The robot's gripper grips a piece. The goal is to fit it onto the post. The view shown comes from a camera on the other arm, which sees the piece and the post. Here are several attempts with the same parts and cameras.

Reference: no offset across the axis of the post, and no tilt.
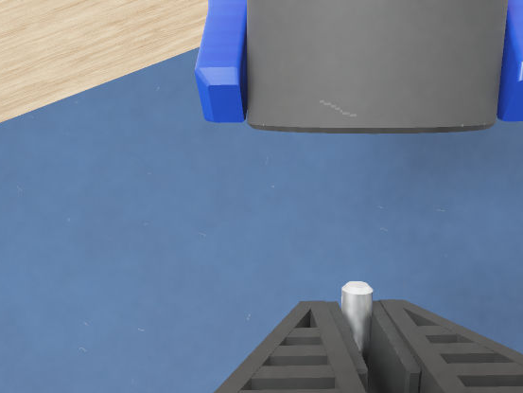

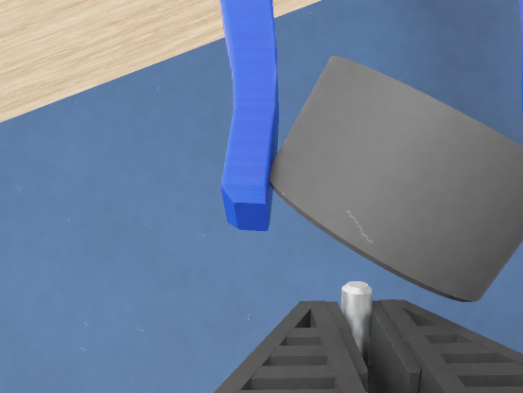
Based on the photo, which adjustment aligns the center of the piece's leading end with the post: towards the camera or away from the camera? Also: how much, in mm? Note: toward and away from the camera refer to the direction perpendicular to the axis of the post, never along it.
Away, 4.2 mm
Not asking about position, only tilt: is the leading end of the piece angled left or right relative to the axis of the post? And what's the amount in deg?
Left, 28°
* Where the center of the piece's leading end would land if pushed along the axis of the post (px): (365, 292)
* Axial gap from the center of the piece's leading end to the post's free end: 10.5 mm

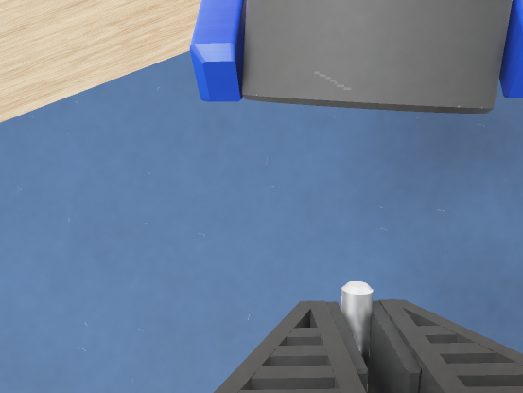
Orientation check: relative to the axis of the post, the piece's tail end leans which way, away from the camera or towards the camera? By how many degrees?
0°
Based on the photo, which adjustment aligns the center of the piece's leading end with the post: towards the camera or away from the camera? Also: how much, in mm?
Away, 1.4 mm
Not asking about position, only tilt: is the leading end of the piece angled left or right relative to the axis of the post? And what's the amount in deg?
Left, 4°
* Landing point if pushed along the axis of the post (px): (353, 286)
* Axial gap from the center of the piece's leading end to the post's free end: 31.2 mm

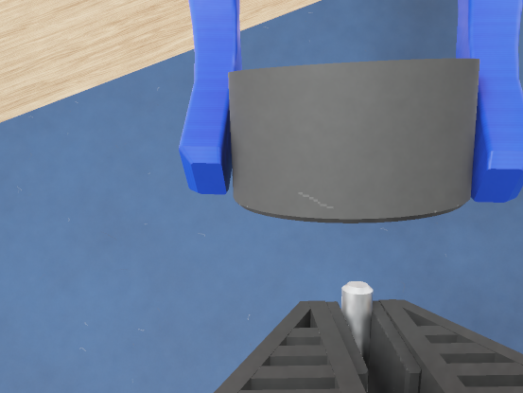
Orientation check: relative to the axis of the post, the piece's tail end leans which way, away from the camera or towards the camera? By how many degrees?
Towards, 1°
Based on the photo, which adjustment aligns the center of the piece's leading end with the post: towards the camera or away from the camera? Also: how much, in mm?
Towards, 0.1 mm
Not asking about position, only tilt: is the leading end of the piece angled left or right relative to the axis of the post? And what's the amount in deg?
Right, 2°
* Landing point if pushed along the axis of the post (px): (343, 283)
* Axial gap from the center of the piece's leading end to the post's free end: 15.8 mm

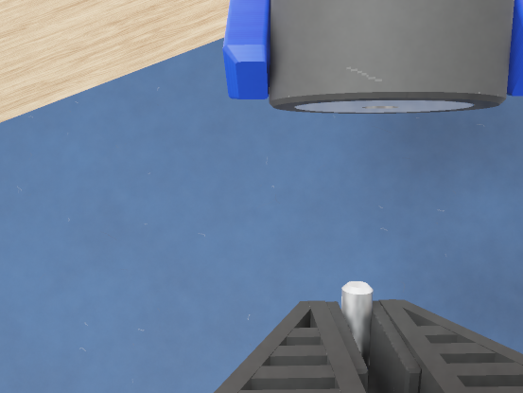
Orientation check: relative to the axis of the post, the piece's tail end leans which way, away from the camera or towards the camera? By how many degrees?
Away, 5°
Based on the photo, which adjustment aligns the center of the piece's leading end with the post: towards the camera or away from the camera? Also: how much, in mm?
Towards, 6.5 mm
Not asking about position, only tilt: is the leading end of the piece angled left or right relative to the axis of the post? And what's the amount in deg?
0°
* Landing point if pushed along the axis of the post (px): (371, 274)
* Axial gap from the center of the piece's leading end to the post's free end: 30.8 mm

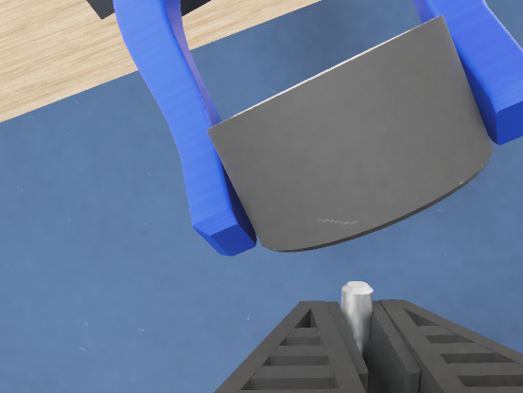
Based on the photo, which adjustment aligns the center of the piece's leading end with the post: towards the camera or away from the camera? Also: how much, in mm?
Away, 3.0 mm
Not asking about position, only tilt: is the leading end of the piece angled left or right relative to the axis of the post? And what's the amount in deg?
Right, 24°
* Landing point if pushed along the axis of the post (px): (364, 290)
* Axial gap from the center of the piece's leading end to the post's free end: 16.4 mm

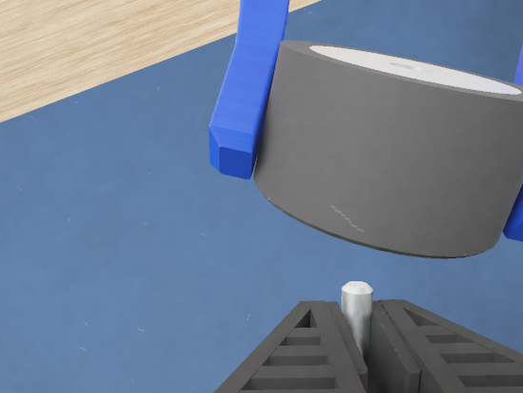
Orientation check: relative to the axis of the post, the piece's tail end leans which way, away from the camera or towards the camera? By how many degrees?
Towards, 8°
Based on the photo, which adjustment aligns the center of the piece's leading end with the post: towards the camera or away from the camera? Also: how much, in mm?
Away, 4.6 mm
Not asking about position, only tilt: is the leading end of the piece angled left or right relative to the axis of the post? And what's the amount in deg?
Left, 13°
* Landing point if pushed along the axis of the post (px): (365, 293)
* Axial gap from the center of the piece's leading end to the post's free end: 15.8 mm

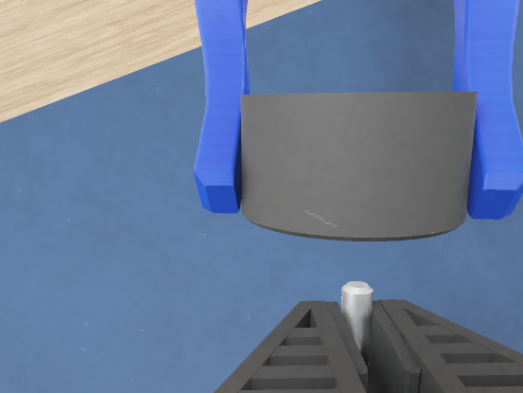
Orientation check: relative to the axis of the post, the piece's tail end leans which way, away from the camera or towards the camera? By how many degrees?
0°
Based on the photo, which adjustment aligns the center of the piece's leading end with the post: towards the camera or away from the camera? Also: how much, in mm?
Towards, 4.7 mm
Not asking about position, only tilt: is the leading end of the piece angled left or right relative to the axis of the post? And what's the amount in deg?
0°
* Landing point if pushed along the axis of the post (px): (346, 275)
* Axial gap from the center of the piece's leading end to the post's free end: 11.6 mm
